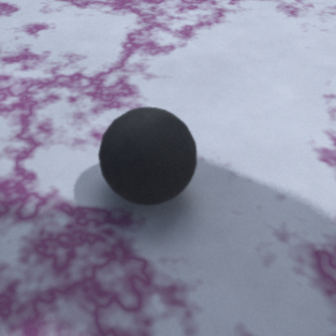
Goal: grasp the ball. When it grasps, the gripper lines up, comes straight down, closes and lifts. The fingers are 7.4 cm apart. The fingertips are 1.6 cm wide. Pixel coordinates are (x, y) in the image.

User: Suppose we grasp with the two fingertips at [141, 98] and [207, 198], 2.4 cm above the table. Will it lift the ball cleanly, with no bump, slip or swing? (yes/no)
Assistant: yes
